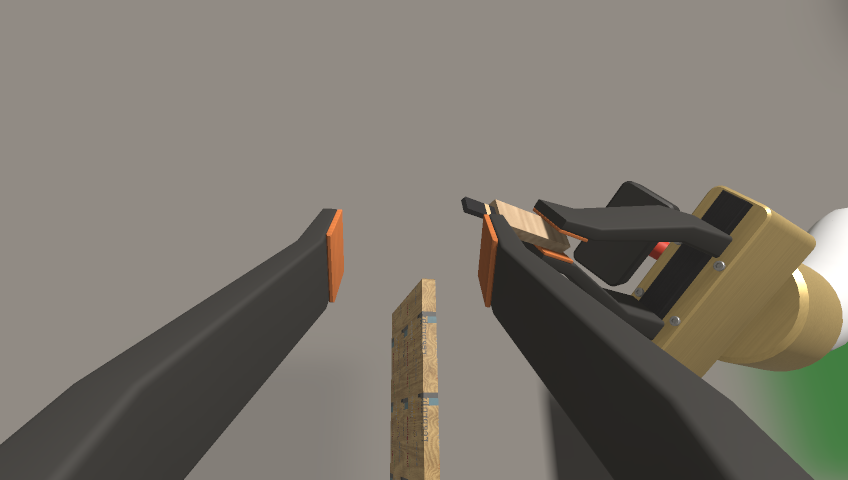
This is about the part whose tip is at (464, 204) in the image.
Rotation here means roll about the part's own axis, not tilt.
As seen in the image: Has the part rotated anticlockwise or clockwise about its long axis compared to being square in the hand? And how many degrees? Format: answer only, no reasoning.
clockwise, 26°
